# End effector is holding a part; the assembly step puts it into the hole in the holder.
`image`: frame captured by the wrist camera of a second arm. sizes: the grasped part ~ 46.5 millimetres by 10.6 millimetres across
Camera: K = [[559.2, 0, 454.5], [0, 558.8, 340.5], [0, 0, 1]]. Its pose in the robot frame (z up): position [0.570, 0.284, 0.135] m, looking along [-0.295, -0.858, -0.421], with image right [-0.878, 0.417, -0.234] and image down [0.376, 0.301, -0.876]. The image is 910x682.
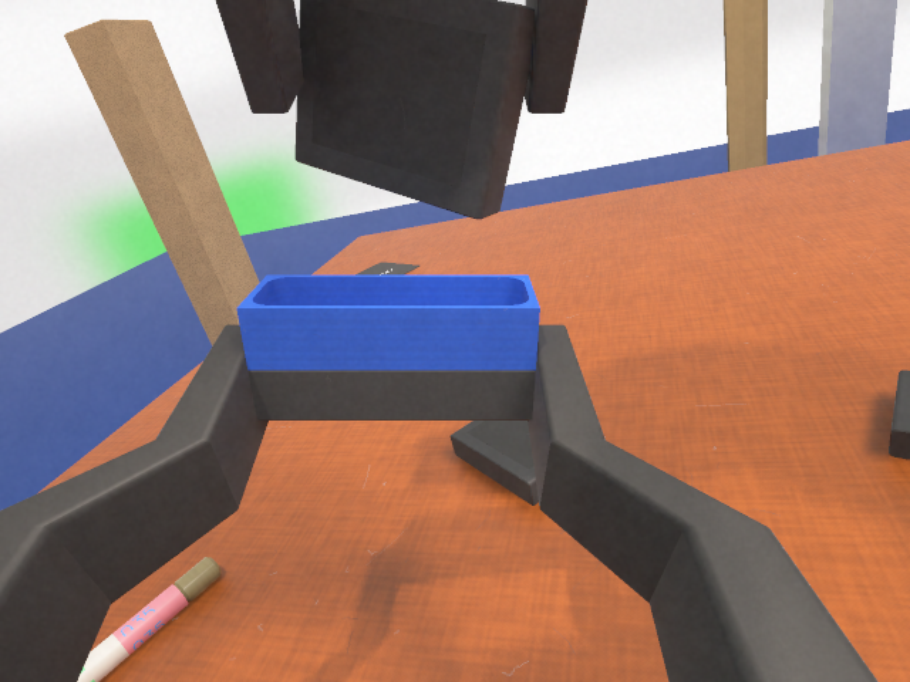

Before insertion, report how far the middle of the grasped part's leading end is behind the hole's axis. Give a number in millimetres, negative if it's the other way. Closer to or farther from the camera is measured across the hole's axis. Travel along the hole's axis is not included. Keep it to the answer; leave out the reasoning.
20.0

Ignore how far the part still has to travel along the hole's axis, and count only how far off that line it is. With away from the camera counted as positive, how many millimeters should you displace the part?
-20.0 mm

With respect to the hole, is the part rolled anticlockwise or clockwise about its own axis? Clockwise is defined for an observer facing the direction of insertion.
clockwise

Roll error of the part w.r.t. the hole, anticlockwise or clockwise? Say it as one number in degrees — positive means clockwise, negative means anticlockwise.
28

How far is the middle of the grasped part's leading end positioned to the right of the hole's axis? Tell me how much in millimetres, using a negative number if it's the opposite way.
1.1

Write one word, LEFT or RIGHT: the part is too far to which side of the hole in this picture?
RIGHT

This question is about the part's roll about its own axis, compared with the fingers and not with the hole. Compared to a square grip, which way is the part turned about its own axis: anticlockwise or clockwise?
clockwise

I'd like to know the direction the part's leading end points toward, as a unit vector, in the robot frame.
[0.33, -0.22, -0.92]

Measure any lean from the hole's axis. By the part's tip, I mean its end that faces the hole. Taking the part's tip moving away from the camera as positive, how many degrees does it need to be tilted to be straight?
-4°

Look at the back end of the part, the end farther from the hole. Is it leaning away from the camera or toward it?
Toward it

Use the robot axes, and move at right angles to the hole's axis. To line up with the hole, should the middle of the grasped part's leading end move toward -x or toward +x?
+x

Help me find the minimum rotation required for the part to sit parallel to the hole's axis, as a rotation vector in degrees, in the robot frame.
[7, 8, 1]

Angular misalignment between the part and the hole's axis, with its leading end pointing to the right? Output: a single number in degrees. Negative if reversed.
-9

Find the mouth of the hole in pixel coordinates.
[393, 290]

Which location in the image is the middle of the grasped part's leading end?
[393, 185]

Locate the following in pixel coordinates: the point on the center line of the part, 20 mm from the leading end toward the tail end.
[405, 83]

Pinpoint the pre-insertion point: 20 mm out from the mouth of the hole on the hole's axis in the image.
[387, 183]

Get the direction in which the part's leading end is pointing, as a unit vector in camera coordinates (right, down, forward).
[-0.17, 0.86, 0.47]

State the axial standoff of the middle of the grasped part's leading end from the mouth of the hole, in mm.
16.0

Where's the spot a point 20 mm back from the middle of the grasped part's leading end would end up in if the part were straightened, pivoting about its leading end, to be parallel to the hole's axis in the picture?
[388, 81]

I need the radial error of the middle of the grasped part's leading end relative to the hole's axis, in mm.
20.0
